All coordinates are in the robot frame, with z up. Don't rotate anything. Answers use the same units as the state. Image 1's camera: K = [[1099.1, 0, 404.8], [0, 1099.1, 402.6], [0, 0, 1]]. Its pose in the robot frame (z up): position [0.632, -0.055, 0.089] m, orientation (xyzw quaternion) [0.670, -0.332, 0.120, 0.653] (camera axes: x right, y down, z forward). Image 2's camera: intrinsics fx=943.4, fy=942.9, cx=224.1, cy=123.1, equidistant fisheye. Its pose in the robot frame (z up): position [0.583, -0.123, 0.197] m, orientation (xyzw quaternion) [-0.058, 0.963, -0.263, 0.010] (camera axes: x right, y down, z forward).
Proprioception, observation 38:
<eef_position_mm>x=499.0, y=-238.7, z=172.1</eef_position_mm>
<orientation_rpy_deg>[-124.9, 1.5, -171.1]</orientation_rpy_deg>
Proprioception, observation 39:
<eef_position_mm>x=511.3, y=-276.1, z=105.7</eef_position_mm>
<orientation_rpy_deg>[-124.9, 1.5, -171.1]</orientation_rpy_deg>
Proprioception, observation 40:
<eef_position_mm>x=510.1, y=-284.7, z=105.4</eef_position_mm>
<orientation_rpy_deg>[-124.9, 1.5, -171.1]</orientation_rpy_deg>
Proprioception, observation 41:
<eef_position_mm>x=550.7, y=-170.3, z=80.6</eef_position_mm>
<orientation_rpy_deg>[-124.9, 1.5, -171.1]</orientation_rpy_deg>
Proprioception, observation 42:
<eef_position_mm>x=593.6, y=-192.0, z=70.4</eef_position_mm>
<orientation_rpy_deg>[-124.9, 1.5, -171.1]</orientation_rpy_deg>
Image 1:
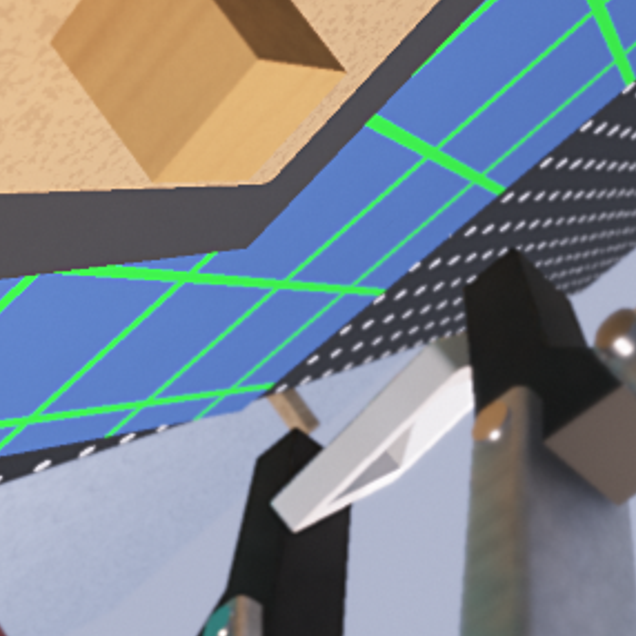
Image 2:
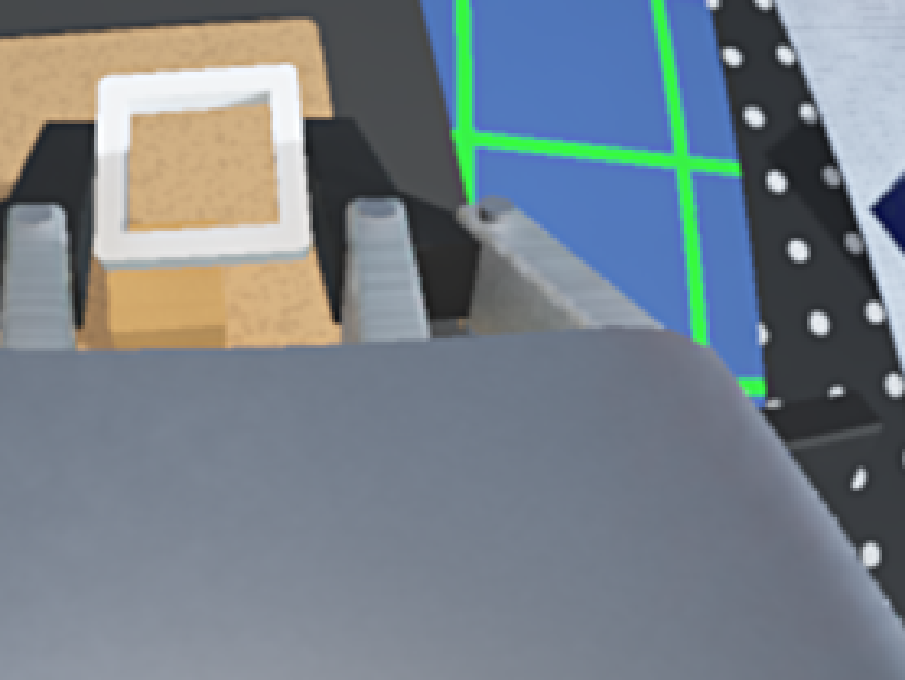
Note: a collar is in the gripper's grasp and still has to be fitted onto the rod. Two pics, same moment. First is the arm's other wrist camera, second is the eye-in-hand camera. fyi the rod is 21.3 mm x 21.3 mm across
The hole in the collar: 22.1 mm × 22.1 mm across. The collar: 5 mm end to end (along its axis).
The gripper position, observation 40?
x=510.1, y=-284.7, z=105.4
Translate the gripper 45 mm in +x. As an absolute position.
x=638.6, y=-192.0, z=70.4
